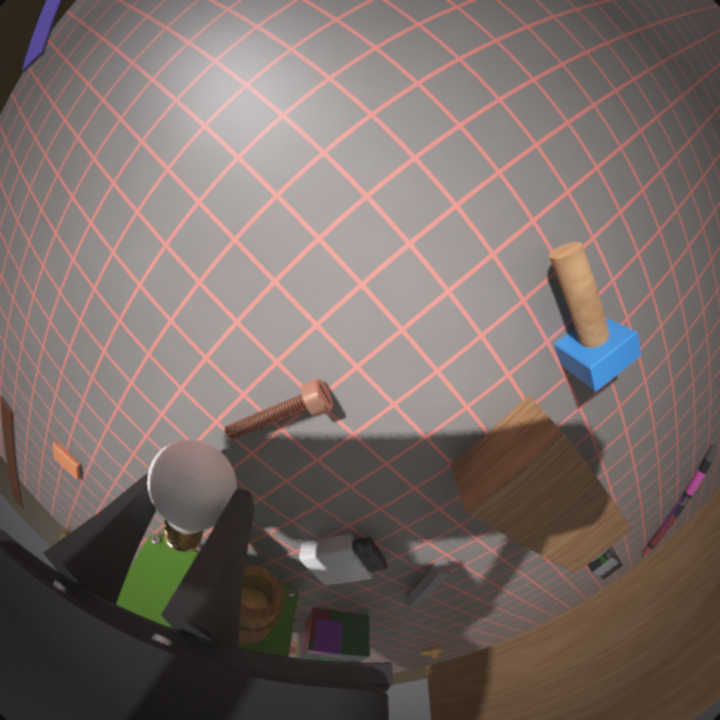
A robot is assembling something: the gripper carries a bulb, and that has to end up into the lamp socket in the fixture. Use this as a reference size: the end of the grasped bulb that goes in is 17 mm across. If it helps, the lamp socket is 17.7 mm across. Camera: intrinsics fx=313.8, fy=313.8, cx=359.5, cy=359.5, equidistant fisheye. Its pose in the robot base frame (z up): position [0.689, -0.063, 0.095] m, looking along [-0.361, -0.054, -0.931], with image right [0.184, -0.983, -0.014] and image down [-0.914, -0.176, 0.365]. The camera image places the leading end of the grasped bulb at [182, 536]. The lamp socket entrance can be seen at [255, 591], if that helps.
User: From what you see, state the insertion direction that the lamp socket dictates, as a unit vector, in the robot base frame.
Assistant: [-0.98, 0.21, 0.00]

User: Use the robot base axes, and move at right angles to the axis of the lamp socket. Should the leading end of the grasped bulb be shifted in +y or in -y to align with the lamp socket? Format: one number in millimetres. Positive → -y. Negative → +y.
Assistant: 36.1

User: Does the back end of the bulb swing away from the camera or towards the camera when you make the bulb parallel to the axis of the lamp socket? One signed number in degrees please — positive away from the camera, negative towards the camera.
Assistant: -1

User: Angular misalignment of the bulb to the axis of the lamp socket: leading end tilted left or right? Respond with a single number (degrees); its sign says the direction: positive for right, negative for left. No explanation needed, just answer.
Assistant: -5

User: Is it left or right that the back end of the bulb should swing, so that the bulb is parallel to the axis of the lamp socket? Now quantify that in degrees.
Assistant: Left, 5°

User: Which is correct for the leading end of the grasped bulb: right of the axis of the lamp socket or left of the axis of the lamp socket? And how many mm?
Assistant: Left, 35.3 mm

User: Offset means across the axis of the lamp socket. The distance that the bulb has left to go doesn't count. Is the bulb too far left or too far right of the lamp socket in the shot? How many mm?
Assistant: Left, 35.3 mm

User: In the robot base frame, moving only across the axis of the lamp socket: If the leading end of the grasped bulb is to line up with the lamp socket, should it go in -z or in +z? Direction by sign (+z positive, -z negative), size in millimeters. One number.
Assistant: 6.7

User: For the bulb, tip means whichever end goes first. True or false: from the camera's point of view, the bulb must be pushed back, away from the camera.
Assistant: False

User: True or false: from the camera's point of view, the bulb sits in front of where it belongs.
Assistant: False

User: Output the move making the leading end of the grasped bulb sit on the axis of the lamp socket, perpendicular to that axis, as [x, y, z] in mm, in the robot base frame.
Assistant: [-7.6, -36.1, 6.7]

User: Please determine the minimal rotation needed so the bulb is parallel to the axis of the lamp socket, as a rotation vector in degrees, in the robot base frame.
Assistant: [0, -2, 5]

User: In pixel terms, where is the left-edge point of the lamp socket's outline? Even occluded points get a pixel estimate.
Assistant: [235, 587]

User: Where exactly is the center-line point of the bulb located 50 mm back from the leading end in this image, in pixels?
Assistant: [198, 459]

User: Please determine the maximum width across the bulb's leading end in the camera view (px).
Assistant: 36 px

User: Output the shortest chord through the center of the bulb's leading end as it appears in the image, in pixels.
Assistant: 29 px

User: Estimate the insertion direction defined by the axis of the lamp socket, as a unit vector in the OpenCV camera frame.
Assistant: [-0.38, 0.86, 0.34]

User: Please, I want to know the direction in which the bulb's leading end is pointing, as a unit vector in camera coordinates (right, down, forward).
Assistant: [-0.46, 0.84, 0.29]

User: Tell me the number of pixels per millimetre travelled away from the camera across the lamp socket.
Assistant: 1.9

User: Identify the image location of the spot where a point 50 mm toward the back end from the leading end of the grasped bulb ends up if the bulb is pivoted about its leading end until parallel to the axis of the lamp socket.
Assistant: [184, 457]
